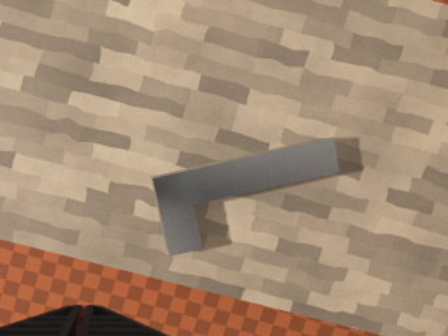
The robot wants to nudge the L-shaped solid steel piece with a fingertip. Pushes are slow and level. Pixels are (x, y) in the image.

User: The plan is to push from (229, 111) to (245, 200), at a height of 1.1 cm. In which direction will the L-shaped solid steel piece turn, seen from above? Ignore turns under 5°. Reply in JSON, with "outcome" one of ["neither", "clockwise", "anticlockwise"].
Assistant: {"outcome": "clockwise"}
